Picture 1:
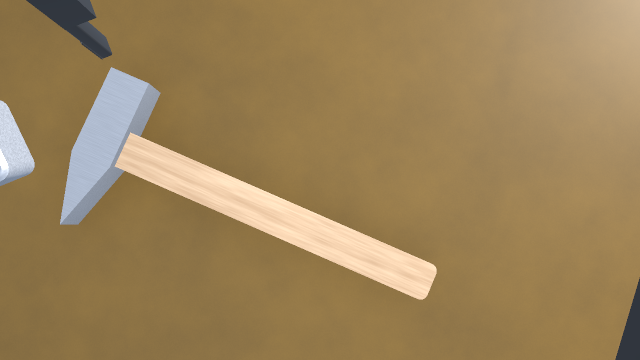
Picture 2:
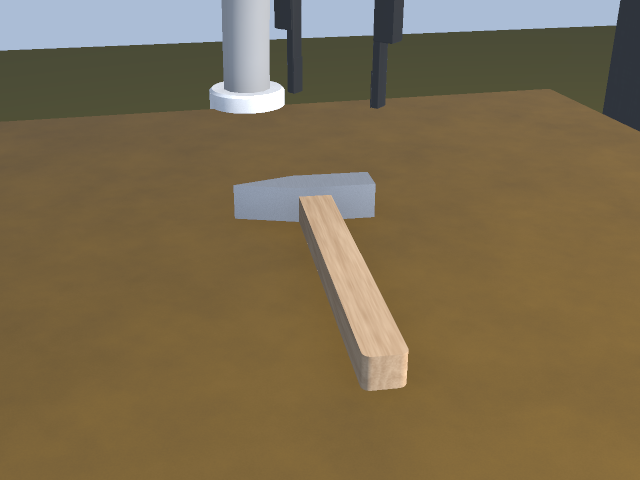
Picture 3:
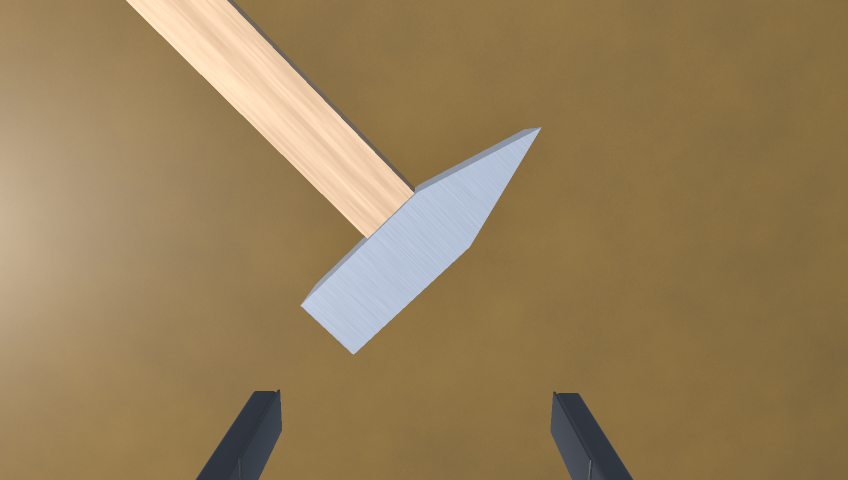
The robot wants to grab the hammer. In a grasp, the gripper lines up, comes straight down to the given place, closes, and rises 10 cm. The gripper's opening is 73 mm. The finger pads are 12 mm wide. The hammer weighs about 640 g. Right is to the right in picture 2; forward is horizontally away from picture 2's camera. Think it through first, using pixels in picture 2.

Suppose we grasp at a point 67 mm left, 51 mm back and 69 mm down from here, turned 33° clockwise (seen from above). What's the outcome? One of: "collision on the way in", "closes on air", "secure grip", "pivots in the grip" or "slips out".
Open fingertips: [236, 187] and [263, 220]
Their height above the table: 19 mm
Way in: clear.
The fingers overlap it by 10 mm from their tips.
Width at the pads: 7 mm
Once gripped, the pads press on it about 15° from head-on.
Weight: about 640 g
Center of mass: [319, 205], 61 mm horizontally from the middle of where it's gripped
That's more twist than the pads can resist.
Answer: pivots in the grip
